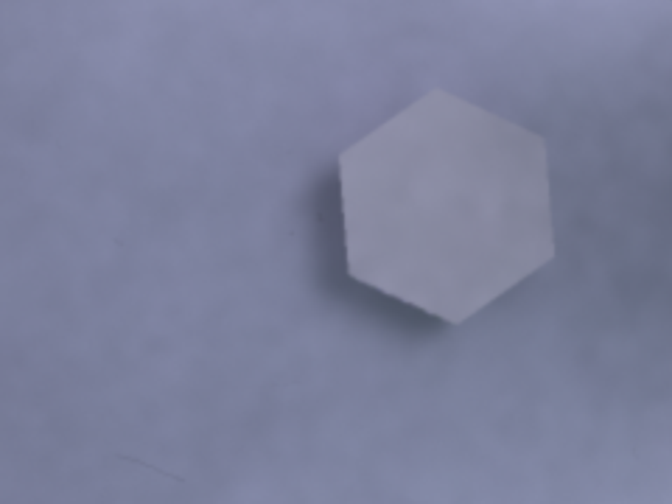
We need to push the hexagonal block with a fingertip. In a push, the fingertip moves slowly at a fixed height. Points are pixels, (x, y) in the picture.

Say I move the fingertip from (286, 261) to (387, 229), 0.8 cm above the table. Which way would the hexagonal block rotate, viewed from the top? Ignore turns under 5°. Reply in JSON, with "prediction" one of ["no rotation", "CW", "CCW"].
{"prediction": "no rotation"}
